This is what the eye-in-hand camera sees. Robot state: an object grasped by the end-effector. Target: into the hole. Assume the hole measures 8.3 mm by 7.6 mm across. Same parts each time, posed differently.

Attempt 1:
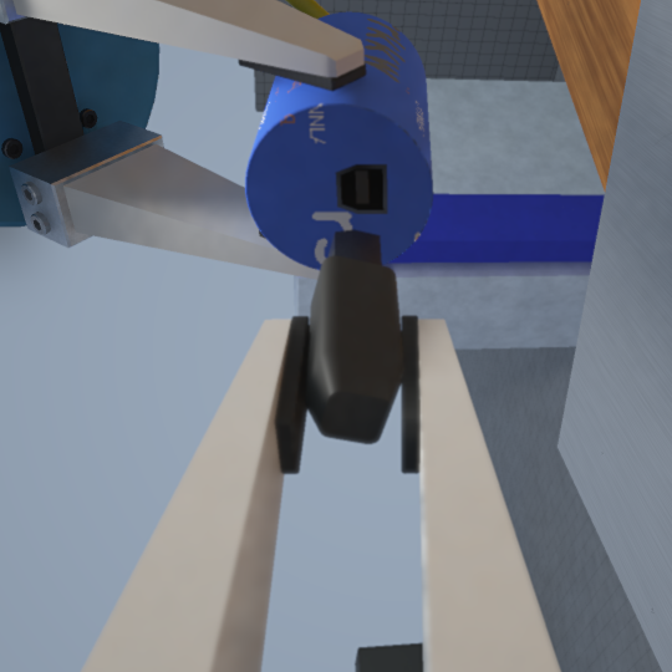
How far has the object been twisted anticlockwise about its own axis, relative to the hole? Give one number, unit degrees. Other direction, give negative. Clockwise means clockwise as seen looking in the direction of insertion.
-17

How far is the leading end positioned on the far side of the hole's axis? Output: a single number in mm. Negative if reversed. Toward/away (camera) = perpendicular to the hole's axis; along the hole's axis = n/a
3.3

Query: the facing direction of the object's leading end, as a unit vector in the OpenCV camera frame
[-0.06, -0.61, 0.79]

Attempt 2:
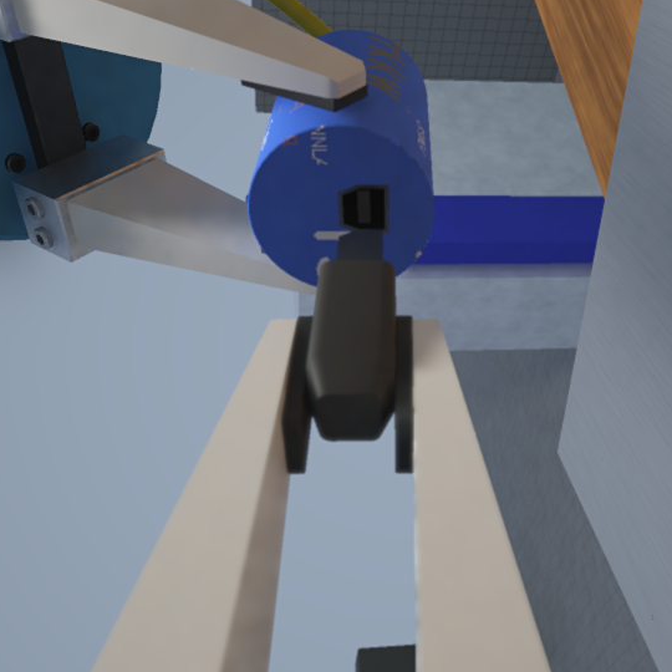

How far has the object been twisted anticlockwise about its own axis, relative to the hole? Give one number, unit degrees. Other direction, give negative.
0

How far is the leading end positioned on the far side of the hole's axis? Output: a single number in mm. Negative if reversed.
-0.1

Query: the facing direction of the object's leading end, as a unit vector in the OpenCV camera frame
[0.00, -0.61, 0.79]

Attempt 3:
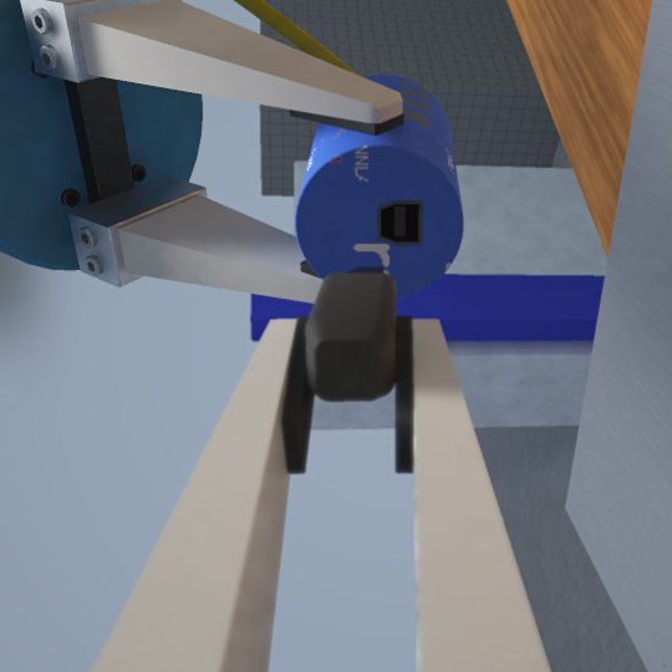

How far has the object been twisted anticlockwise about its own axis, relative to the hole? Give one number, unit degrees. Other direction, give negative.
0

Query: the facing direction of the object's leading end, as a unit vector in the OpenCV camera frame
[0.00, -0.32, 0.95]

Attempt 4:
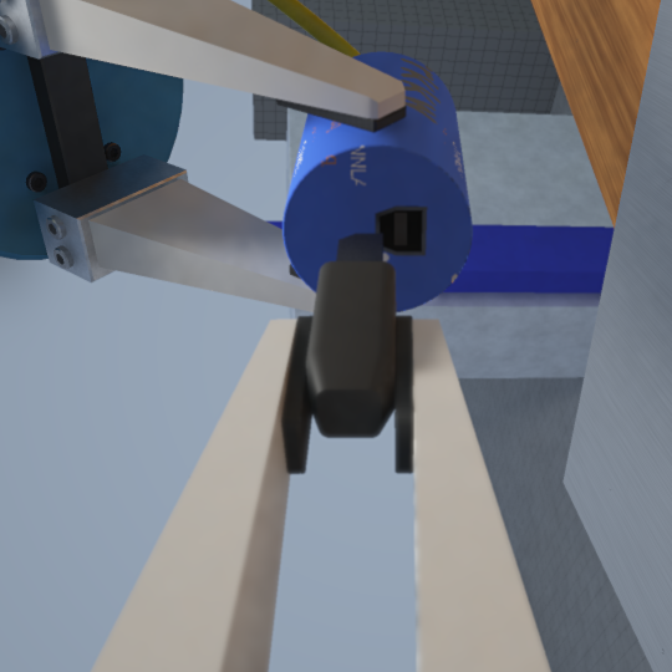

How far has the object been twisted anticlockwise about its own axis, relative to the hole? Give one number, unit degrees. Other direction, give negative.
1

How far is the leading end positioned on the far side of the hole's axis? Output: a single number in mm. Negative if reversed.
-0.5

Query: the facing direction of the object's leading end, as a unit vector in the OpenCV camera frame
[0.00, -0.59, 0.81]

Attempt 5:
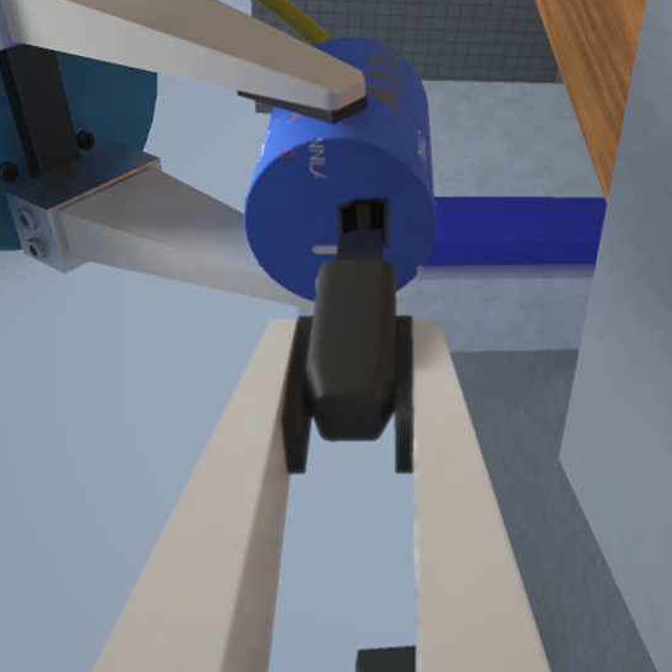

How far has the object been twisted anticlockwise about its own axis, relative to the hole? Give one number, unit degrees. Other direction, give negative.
0

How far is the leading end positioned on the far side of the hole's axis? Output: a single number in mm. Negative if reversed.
0.0

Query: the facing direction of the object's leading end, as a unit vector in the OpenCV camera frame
[0.00, -0.61, 0.79]

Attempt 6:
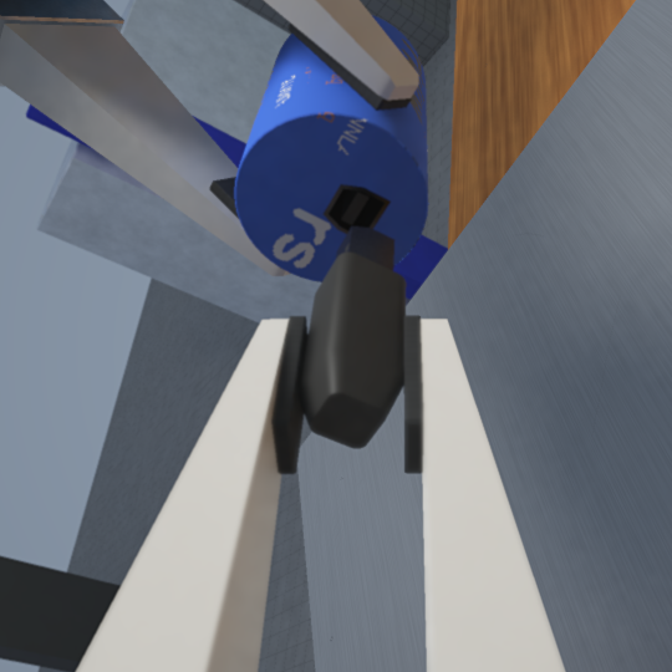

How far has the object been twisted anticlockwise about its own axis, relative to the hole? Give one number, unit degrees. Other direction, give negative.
1

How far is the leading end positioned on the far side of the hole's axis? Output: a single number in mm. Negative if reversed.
0.6

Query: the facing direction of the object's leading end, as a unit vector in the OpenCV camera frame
[0.01, -0.63, 0.77]

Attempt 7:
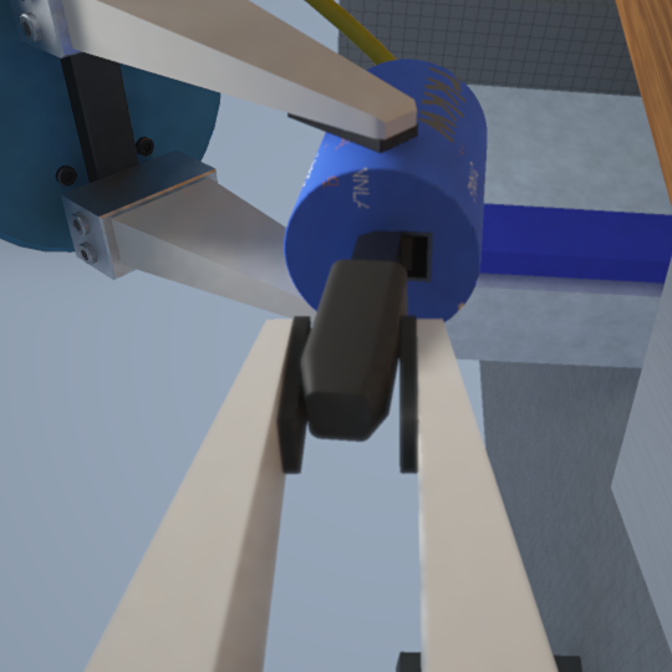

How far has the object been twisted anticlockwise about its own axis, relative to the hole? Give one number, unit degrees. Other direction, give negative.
1

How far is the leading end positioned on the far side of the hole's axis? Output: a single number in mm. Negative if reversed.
-1.0

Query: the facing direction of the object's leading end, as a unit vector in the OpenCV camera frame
[0.11, -0.60, 0.79]

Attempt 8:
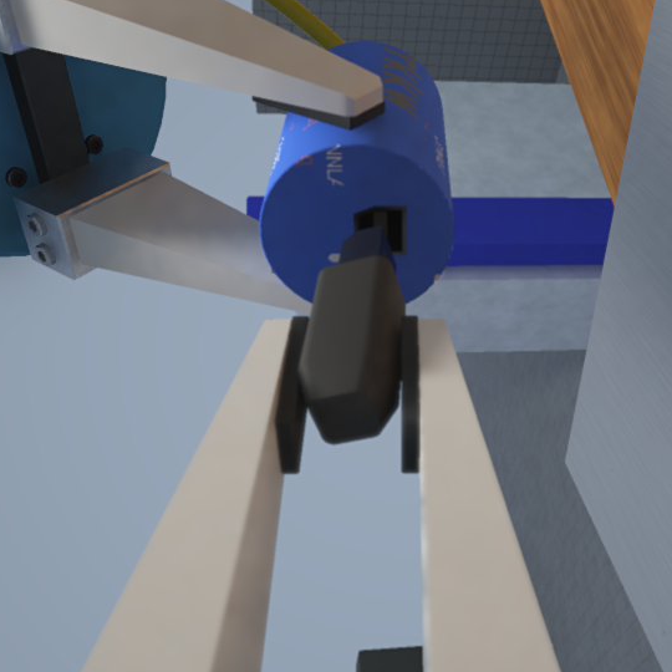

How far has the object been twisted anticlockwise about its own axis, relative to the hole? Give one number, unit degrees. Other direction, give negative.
17

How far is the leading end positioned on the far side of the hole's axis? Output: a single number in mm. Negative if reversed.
0.2

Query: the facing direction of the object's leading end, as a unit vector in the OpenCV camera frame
[0.04, -0.61, 0.79]
